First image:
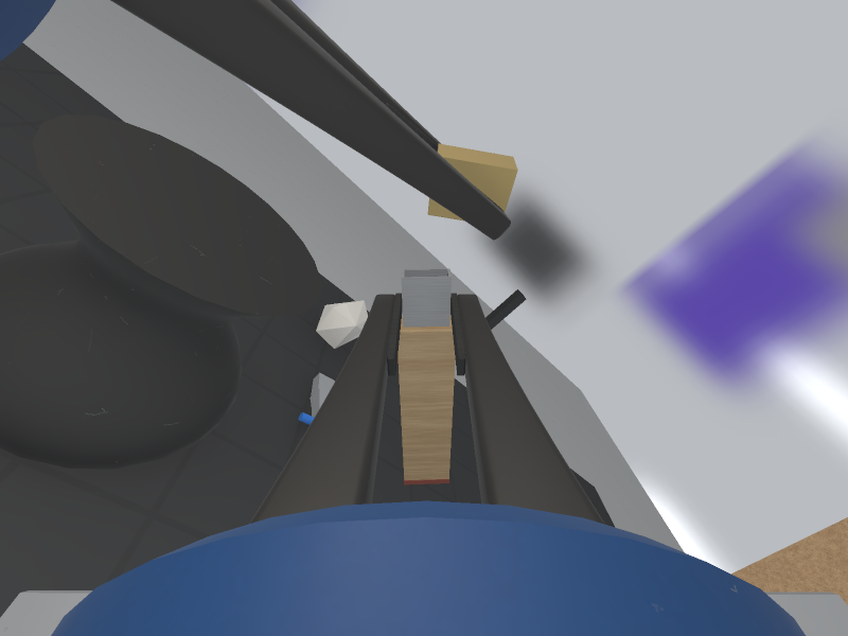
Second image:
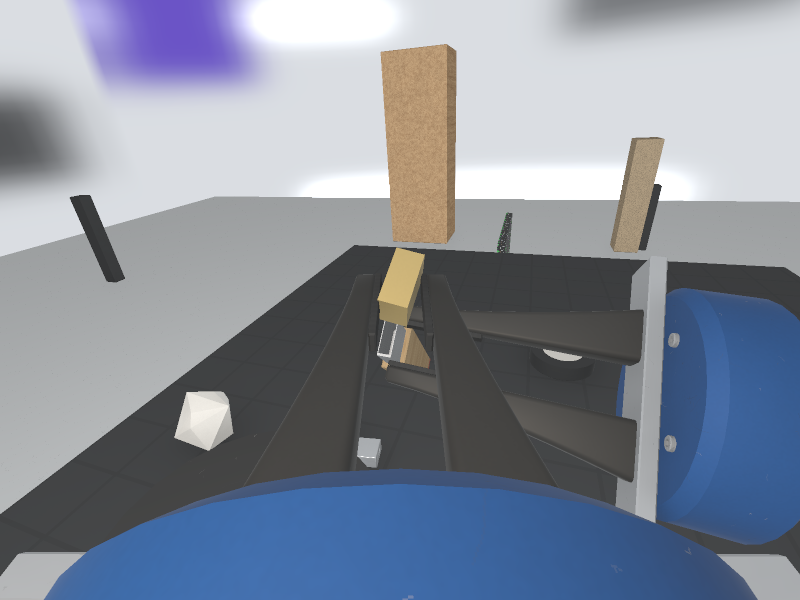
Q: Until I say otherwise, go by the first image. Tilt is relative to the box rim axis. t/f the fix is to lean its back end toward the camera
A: false
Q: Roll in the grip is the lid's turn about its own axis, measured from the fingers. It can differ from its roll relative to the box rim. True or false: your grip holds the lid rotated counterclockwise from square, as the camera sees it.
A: False
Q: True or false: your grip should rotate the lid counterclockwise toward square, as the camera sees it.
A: True
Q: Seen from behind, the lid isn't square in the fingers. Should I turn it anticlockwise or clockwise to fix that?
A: anticlockwise
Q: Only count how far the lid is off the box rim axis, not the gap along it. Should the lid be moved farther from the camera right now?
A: Yes
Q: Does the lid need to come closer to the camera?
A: No.
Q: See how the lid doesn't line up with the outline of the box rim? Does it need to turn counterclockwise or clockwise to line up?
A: counterclockwise
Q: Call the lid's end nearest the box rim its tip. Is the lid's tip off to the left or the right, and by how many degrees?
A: The left, 9°
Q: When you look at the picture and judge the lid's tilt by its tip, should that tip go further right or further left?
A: The tip should go further right.
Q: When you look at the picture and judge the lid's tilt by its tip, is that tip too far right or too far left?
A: The tip is too far left.
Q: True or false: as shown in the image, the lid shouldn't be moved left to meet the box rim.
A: False
